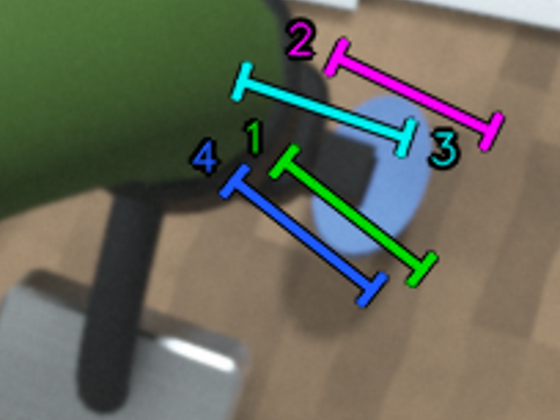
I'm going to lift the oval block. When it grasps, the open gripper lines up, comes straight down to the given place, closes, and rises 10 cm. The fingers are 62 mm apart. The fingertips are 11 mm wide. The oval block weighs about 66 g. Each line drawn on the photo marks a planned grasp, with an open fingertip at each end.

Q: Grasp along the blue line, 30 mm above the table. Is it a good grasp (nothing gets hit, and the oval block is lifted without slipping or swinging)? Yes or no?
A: No
